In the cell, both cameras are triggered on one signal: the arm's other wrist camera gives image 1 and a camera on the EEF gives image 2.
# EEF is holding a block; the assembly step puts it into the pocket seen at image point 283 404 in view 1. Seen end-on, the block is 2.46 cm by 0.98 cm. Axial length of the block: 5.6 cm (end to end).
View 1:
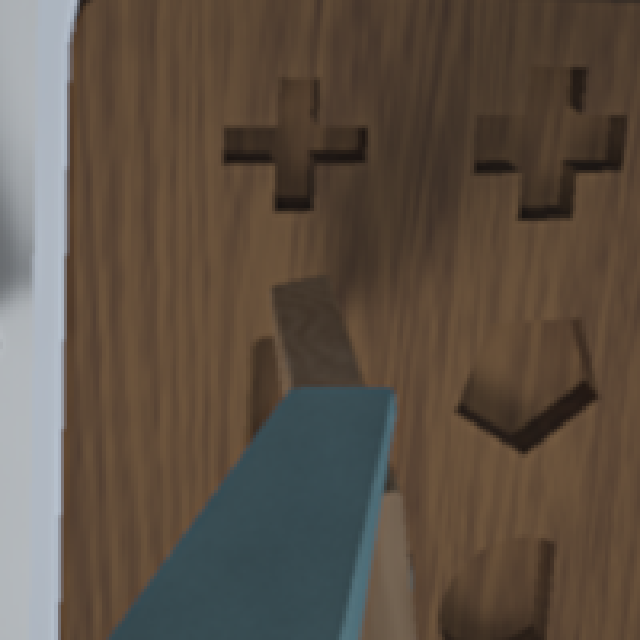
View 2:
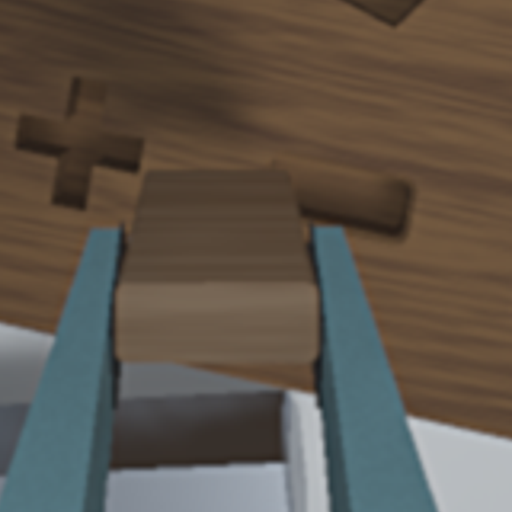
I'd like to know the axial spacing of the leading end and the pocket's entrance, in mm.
19.0
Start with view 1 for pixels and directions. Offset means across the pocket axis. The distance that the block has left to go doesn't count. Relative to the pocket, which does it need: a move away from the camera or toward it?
away
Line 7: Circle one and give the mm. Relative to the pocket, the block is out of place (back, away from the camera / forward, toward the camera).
Forward, toward the camera, 18.5 mm
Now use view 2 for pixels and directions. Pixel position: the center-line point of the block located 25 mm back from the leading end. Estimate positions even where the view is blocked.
(217, 244)
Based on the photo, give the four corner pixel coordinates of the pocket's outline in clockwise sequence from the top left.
(273, 154), (412, 183), (402, 240), (263, 211)
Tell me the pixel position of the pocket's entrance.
(337, 197)
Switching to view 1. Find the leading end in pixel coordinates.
(307, 344)
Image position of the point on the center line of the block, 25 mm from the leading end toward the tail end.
(331, 433)
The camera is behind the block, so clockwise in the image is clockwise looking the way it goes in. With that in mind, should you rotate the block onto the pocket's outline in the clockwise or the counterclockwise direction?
Rotate it in the clockwise direction.
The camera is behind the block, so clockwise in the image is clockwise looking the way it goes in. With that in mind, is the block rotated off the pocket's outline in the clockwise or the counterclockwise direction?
It's rotated off in the counterclockwise direction.
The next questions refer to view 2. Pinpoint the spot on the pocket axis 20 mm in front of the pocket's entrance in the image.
(332, 228)
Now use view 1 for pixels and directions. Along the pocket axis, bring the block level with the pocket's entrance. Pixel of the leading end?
(292, 301)
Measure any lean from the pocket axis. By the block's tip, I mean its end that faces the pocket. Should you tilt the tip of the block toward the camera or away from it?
away
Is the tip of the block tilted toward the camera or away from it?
toward
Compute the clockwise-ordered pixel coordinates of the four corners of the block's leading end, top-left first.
(267, 285), (330, 273), (345, 399), (285, 413)
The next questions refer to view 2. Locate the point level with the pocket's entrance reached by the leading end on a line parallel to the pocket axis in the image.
(230, 171)
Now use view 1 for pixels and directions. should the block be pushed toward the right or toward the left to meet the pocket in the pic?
toward the left
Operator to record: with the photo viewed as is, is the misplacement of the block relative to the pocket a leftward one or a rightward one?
Rightward
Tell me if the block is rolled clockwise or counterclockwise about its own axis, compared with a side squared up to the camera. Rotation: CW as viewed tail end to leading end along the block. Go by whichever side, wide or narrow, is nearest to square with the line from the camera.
Clockwise
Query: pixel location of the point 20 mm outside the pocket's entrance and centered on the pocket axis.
(298, 458)
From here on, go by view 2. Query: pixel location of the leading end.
(217, 198)
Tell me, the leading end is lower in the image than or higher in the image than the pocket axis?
Higher
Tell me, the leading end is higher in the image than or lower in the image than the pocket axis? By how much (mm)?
4.0 mm higher
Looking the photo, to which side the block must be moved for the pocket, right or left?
Right
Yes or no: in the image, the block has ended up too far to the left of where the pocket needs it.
Yes
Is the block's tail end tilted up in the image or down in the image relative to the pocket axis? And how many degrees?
0.9 degrees down
